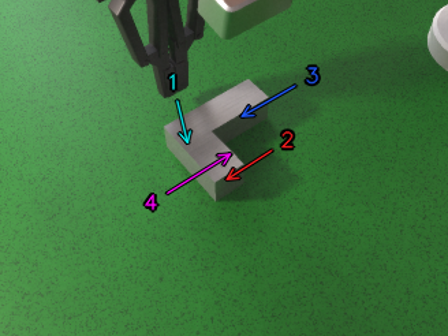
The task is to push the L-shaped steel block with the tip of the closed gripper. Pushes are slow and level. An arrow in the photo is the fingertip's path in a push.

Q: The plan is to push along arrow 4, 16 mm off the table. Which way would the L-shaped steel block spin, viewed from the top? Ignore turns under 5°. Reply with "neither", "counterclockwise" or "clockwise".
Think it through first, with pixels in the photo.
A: The push goes from (167, 193) to (229, 154).
In the photo, it goes mostly right.
The center of mass is at (216, 135).
The push's line passes below the center of mass.
Pushing right, below the center of mass, turns it counterclockwise.
Answer: counterclockwise
